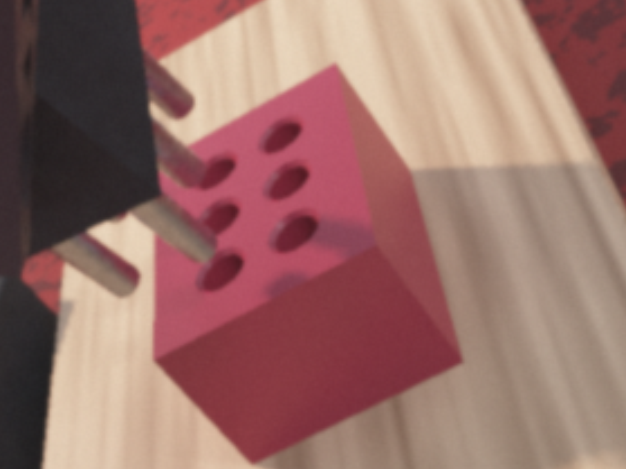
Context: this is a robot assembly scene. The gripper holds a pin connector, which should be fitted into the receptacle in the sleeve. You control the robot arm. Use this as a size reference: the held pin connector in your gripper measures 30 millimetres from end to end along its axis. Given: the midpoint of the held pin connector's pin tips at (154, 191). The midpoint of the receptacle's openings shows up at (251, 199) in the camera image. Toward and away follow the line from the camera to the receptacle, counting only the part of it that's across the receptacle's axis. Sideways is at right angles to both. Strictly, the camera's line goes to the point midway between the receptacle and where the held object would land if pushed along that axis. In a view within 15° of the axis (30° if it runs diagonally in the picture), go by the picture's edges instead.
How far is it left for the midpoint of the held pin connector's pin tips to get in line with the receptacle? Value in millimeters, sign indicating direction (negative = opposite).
-6.6
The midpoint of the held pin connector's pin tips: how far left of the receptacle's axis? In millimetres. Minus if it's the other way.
6.6
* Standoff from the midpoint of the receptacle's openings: 9.3 mm
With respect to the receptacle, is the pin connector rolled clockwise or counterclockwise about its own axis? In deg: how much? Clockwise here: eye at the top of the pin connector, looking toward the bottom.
Clockwise, 5°
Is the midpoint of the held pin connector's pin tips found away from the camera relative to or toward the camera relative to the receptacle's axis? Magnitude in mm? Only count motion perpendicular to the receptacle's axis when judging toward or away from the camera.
Toward, 3.3 mm
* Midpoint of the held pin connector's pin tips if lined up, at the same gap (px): (199, 132)
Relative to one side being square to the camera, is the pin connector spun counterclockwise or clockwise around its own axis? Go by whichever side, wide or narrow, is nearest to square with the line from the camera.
Clockwise
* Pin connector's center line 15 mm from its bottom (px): (55, 110)
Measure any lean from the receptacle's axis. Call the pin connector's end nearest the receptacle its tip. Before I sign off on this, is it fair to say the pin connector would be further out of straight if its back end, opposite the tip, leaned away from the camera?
No
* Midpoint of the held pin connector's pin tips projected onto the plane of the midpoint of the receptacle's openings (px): (210, 257)
